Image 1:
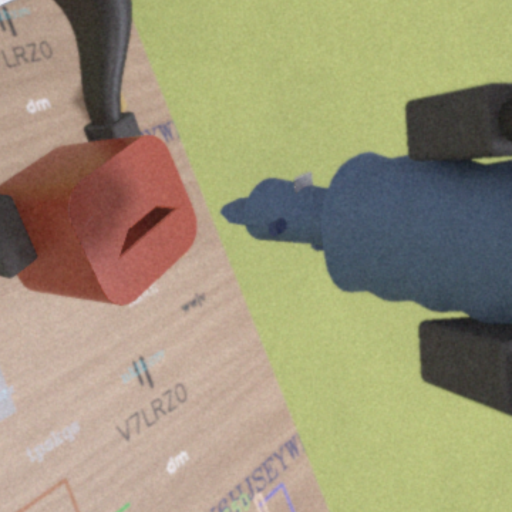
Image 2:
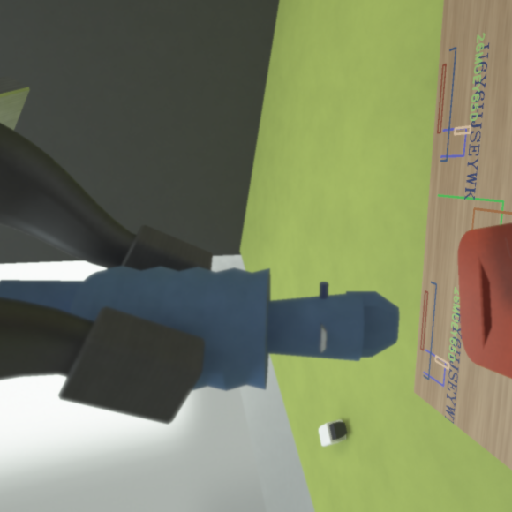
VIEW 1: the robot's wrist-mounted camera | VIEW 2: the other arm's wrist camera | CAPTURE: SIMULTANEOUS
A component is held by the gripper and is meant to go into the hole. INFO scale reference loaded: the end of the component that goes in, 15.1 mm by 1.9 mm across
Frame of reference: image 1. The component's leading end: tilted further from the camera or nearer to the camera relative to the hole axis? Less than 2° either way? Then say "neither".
neither
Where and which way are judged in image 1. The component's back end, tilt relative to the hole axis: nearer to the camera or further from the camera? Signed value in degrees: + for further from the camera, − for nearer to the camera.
1
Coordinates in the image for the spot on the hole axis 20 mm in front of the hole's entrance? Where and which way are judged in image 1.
[213, 226]
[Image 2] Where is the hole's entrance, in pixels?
[485, 303]
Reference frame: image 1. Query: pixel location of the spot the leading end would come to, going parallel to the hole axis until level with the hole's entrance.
[149, 204]
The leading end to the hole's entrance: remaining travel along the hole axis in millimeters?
24.0 mm
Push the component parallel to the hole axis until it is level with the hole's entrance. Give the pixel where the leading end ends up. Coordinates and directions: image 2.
[494, 319]
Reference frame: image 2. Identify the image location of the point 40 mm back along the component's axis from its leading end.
[207, 327]
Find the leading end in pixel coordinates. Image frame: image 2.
[398, 326]
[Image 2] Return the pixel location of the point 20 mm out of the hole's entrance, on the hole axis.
[408, 308]
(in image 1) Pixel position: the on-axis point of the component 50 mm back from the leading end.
[503, 241]
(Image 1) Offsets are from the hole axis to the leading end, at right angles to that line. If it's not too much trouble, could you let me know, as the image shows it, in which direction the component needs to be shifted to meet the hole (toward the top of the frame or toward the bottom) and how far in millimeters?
Toward the bottom of the frame, 4.6 mm
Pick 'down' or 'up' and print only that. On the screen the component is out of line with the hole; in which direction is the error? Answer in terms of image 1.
up
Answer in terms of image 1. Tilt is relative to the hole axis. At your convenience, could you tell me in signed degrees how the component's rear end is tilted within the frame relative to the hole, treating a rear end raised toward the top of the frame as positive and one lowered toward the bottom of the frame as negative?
-7°
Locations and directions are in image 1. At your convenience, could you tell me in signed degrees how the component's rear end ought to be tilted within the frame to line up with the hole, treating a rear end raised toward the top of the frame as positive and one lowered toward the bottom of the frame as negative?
+7°
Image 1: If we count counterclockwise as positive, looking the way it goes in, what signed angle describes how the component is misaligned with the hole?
-13°
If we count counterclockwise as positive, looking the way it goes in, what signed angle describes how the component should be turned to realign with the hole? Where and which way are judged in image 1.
13°
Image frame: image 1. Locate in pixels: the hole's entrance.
[146, 224]
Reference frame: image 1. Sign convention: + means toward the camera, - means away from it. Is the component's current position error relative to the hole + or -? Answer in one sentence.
The error is -.
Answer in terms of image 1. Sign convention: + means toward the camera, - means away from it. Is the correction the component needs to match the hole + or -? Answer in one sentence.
The correction is +.
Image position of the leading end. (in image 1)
[231, 203]
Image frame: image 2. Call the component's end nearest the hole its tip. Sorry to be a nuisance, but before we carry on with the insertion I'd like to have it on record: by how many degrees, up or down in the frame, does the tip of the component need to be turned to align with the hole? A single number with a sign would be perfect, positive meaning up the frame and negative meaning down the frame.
+4°
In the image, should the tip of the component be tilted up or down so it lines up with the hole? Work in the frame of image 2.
up
